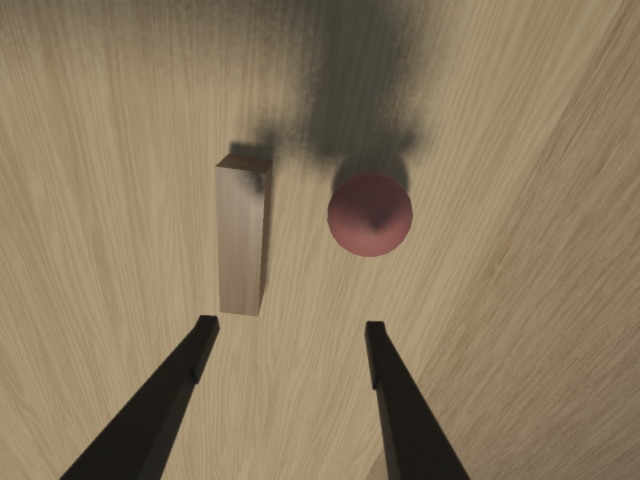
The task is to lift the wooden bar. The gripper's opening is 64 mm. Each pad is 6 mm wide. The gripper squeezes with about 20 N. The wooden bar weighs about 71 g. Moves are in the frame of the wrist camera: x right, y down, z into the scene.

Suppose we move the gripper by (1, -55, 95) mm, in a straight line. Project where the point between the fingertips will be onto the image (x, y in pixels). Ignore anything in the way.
(305, 216)

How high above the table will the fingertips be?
9 mm

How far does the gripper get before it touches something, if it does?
About 64 mm

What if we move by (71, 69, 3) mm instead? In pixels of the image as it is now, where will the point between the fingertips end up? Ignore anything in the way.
(452, 476)

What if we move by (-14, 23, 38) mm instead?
(274, 346)

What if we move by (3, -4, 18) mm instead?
(302, 306)

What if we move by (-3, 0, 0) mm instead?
(285, 324)

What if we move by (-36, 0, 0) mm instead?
(209, 324)

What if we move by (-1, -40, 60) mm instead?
(298, 236)

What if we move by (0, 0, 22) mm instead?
(296, 313)

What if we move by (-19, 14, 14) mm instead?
(255, 346)
